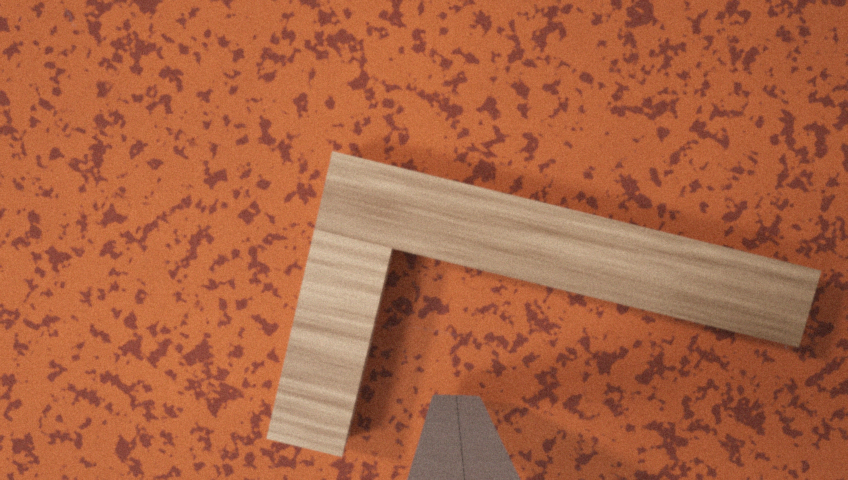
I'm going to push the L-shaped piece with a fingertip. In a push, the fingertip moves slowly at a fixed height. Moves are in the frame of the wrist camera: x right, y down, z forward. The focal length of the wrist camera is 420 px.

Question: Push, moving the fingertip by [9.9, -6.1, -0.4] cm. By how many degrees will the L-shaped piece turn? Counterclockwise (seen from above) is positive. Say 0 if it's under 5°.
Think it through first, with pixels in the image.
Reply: The push goes from [455, 404] to [788, 207].
In the image, it goes mostly right.
The center of mass is at [490, 276].
The push's line passes below the center of mass.
Pushing right, below the center of mass, turns it counterclockwise.
Answer: 21
